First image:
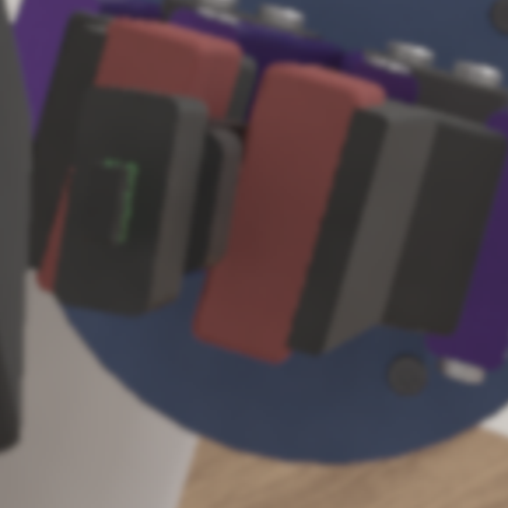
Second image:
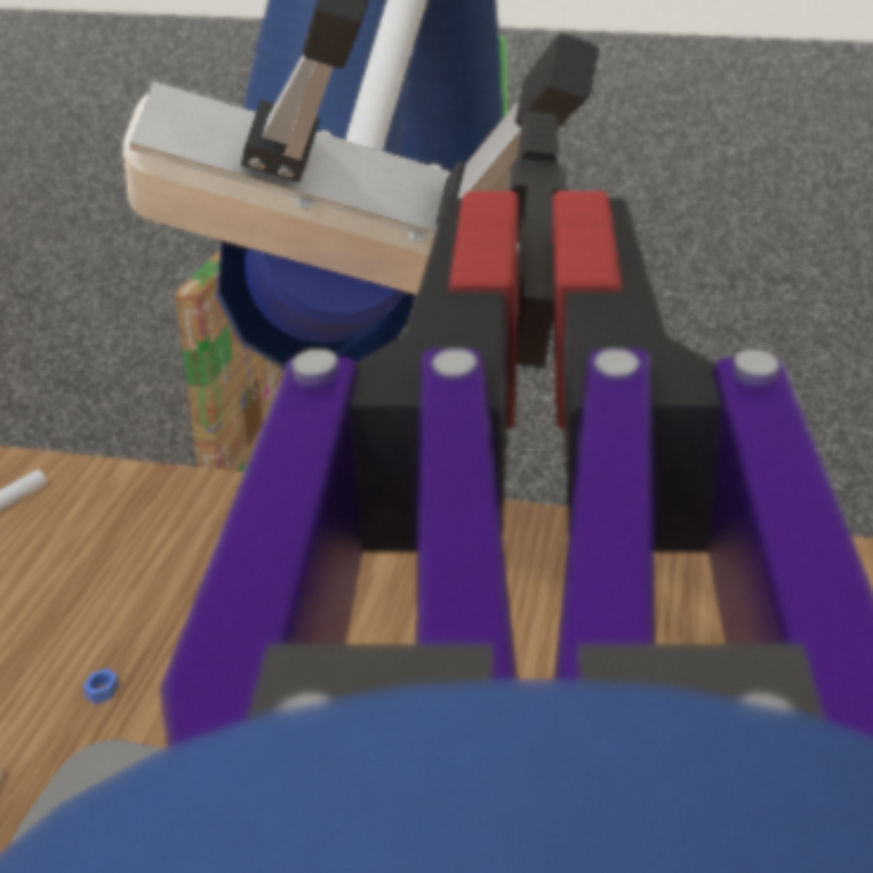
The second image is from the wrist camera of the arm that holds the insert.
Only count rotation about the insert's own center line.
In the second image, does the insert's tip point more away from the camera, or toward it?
away
